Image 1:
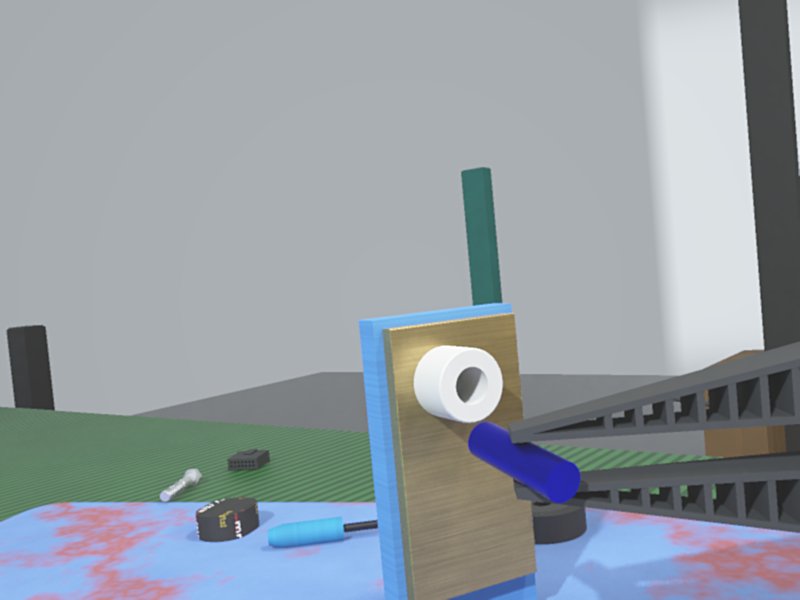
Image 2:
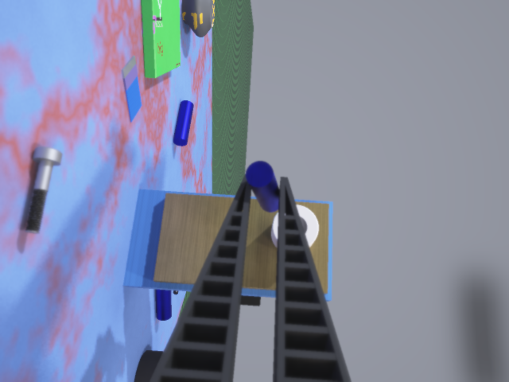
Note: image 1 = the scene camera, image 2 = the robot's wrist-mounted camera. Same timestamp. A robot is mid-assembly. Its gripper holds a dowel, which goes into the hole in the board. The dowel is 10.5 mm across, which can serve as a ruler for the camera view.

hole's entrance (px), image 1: (472, 385)
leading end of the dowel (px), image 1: (483, 439)
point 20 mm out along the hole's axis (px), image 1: (510, 391)
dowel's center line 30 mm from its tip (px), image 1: (551, 475)
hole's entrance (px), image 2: (295, 226)
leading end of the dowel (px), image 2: (270, 201)
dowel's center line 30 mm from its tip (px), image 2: (261, 178)
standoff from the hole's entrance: 16 mm
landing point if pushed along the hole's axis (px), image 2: (269, 210)
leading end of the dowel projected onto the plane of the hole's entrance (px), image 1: (454, 432)
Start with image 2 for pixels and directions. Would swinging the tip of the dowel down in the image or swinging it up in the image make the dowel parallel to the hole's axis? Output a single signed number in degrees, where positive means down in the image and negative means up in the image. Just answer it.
-0.6
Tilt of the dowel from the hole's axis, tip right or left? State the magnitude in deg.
right, 8.9°
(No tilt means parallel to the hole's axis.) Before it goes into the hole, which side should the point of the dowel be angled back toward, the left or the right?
It should be angled back toward the left.
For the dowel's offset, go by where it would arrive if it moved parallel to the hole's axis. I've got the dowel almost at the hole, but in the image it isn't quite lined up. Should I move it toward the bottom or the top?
bottom
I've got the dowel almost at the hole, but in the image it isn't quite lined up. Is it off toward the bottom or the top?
top
